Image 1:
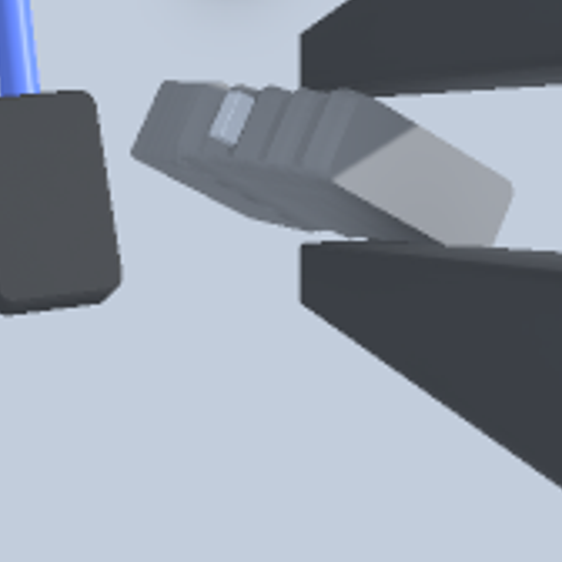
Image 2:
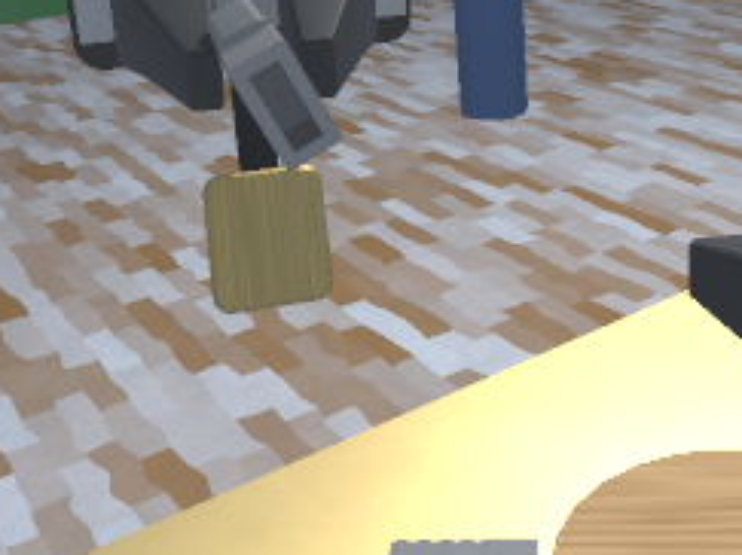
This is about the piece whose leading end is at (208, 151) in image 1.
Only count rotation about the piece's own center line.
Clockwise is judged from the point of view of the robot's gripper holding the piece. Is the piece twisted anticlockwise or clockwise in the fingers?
Clockwise

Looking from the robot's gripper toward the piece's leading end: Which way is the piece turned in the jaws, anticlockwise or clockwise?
Clockwise

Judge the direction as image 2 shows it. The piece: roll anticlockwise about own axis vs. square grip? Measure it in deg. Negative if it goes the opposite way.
+24.7

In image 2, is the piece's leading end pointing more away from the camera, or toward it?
Toward
